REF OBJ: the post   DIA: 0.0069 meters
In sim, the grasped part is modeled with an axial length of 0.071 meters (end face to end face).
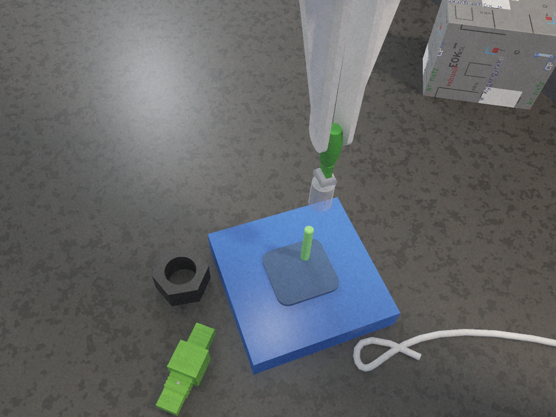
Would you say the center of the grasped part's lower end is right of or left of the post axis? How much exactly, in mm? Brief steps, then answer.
Leading end at [319, 202], post at [309, 229]
Gap along the axis ≈ 28.0 mm
Pushed straight on, it lands at [315, 225]
Its miss has a component of 5.9 px right
Scale that way ≈ 1.37 px/mm
Offset = 5.9 / 1.37 = 4.3 mm
=> right, 4.3 mm
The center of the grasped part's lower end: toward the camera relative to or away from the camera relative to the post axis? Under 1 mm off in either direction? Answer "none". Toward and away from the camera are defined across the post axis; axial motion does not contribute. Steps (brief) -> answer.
Leading end at [319, 202], post at [309, 229]
Gap along the axis ≈ 28.0 mm
Pushed straight on, it lands at [315, 225]
Its miss has a component of 4.7 px away from the camera
Scale that way ≈ 1.14 px/mm
Offset = 4.7 / 1.14 = 4.1 mm
=> away
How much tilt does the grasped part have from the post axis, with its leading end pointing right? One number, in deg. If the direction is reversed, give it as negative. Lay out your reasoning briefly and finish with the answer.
Leading end at [319, 202]
50 mm back along its center line: [329, 153]
If it were straight, that would be at [328, 154]
The difference has a component of 0.8 px right
At about 1.65 px/mm, that's 0.8 / 1.65 = 0.5 mm
Its back end leans asin(0.5 / 50) = 1° that way, so its leading end points left
=> -1
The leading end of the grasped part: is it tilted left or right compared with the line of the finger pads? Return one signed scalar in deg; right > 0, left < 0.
-2
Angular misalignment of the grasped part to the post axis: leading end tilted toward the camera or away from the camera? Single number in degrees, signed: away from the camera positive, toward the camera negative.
-1
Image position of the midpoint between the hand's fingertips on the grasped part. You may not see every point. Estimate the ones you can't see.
[329, 143]
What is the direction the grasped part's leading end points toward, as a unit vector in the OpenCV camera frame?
[-0.05, 0.59, 0.80]
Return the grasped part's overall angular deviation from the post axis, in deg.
1°
